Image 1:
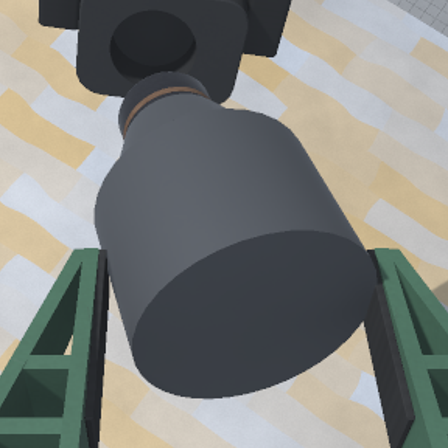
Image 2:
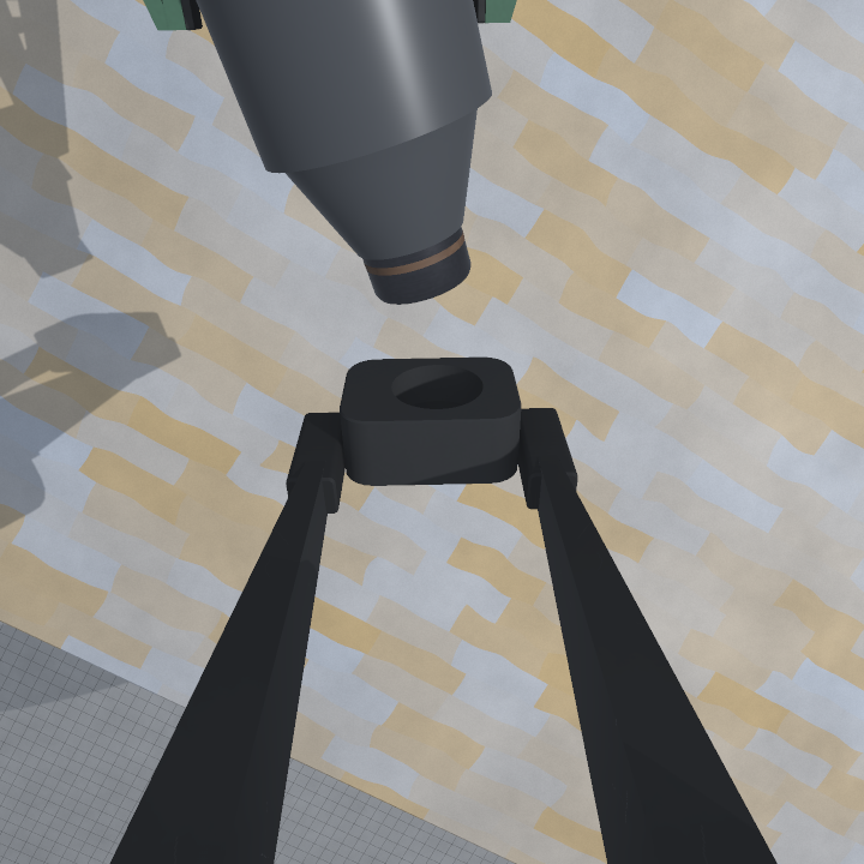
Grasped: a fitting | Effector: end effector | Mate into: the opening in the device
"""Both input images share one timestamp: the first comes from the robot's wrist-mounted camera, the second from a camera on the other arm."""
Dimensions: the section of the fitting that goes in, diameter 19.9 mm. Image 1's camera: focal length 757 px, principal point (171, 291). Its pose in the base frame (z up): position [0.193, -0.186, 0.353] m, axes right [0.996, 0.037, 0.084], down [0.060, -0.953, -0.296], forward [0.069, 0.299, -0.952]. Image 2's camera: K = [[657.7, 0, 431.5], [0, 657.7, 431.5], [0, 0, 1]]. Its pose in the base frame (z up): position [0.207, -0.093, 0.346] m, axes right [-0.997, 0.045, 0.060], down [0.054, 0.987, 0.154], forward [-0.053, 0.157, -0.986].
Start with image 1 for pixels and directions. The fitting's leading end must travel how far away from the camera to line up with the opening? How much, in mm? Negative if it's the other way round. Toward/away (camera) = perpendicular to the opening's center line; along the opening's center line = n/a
0.5

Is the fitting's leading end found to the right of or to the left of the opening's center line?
Right

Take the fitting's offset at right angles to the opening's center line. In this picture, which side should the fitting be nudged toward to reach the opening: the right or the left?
It should be nudged toward the left.

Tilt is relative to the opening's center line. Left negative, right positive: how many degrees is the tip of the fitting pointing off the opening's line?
-15°
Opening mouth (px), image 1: (153, 50)
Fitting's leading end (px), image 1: (163, 111)
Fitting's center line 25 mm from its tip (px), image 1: (196, 187)
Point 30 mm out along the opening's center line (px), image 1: (151, 129)
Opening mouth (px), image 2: (437, 385)
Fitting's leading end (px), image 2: (423, 281)
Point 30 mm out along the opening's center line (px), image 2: (435, 250)
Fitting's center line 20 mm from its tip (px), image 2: (392, 181)
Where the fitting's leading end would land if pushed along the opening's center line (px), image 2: (426, 387)
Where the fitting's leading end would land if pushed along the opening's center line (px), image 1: (164, 49)
